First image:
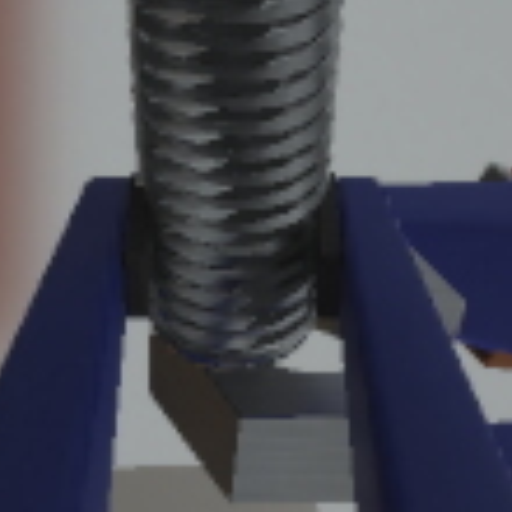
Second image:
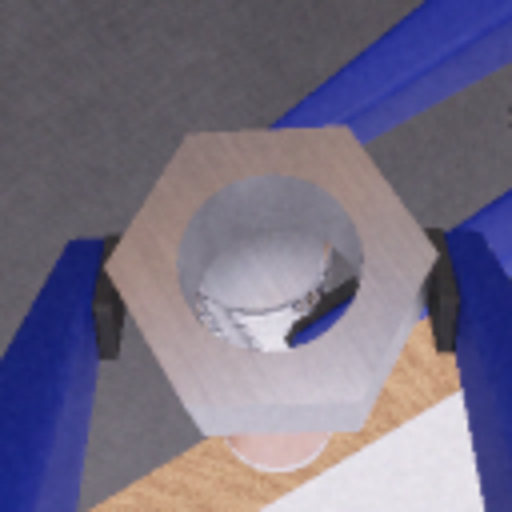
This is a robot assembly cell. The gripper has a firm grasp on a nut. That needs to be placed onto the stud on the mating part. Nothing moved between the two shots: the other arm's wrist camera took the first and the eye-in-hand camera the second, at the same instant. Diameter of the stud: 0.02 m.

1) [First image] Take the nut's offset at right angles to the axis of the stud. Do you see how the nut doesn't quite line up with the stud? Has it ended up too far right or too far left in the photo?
It's ended up too far right.
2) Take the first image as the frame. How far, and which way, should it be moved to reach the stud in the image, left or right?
9.0 mm left
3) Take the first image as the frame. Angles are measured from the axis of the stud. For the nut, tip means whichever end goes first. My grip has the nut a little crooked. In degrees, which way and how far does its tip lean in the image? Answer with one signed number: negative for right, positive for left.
-3°
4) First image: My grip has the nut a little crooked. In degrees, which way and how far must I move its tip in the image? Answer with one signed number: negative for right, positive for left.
3°
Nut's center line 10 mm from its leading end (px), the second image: (273, 280)
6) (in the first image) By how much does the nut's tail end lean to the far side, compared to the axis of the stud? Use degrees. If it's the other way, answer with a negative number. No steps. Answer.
1
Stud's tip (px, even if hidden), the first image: (232, 306)
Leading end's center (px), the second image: (279, 305)
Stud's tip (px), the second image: (255, 241)
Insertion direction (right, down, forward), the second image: [0.04, 0.34, 0.94]
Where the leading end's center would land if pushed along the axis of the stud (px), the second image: (279, 308)
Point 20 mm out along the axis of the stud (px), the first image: (231, 413)
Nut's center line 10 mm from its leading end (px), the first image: (302, 355)
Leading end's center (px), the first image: (310, 301)
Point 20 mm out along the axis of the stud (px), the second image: (248, 186)
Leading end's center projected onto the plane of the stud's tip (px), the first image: (311, 290)
